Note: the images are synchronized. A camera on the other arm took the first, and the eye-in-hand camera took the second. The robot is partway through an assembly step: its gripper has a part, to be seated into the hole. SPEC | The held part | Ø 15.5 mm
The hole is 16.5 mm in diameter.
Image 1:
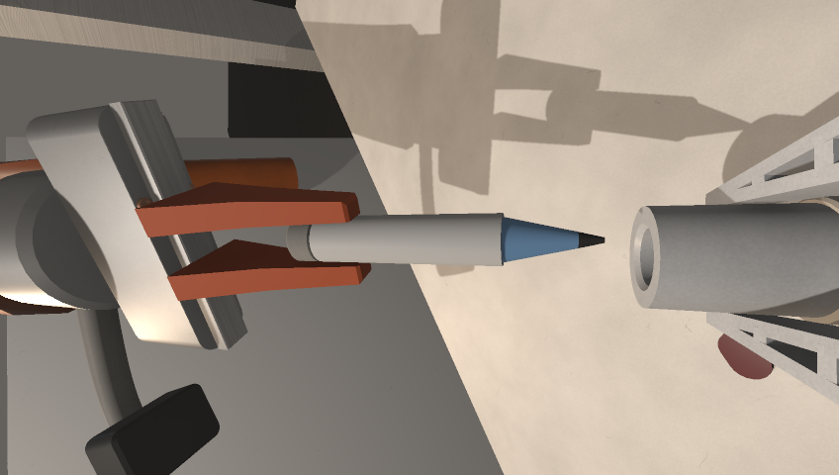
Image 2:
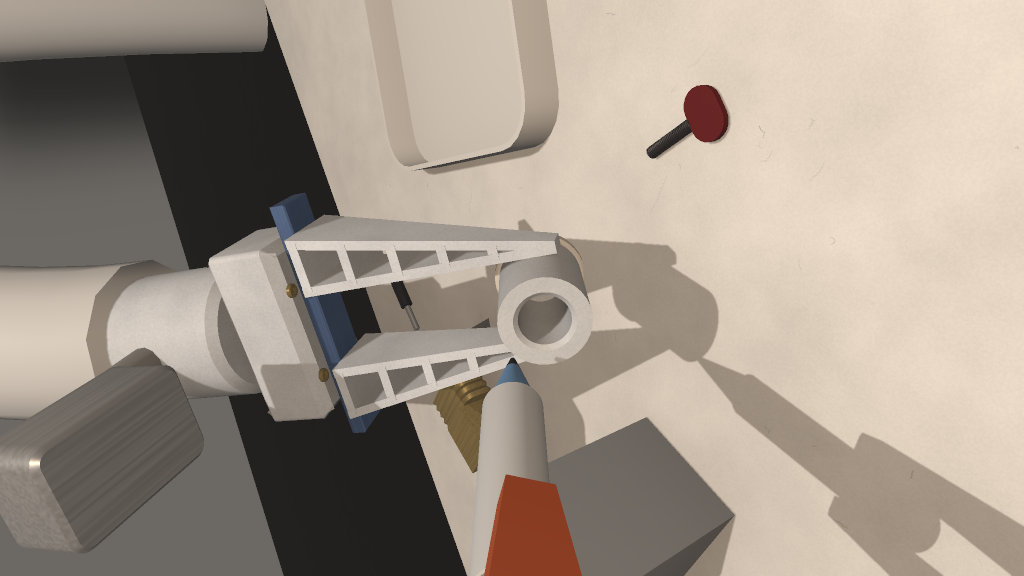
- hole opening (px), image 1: (642, 256)
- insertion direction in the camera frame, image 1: [0.95, 0.01, -0.30]
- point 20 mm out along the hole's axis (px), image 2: (548, 352)
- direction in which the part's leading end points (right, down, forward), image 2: [0.00, -0.37, 0.93]
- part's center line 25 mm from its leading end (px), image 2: (512, 405)
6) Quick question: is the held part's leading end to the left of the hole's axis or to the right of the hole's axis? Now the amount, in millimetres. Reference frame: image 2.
10.2 mm left
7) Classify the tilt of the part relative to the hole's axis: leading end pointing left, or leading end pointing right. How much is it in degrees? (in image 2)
0 degrees
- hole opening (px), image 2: (545, 322)
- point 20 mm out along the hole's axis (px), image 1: (567, 255)
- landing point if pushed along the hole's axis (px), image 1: (655, 240)
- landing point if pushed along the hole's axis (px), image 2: (512, 341)
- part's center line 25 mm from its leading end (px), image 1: (508, 239)
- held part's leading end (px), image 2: (512, 359)
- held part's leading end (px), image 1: (604, 240)
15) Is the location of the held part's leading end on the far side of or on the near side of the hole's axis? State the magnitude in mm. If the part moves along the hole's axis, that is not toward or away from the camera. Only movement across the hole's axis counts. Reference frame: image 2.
6.1 mm to the far side
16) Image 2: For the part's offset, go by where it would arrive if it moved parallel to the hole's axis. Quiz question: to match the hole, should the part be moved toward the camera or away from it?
Toward it
